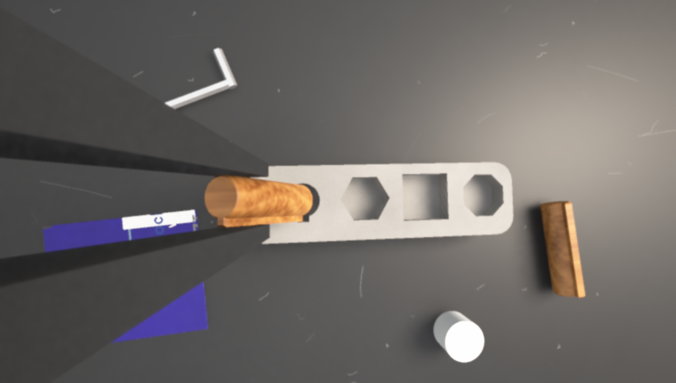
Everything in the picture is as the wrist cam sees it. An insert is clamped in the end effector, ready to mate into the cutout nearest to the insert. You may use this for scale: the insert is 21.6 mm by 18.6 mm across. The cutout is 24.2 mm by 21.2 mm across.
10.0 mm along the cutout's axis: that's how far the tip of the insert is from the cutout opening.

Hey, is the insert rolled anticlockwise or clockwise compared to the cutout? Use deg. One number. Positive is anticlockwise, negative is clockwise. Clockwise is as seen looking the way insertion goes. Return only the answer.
0.0
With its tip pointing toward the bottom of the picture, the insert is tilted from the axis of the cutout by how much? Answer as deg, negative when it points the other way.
1.4
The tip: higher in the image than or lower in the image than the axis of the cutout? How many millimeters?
0.0 mm
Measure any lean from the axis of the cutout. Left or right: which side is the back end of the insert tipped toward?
Left
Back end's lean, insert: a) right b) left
b
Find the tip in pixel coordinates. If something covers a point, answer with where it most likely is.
(299, 200)
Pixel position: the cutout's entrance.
(302, 200)
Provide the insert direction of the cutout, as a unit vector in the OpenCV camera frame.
[-0.10, 0.03, 0.99]
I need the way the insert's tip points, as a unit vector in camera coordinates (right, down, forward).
[0.38, 0.05, 0.92]
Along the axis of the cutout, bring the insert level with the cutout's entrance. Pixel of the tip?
(299, 200)
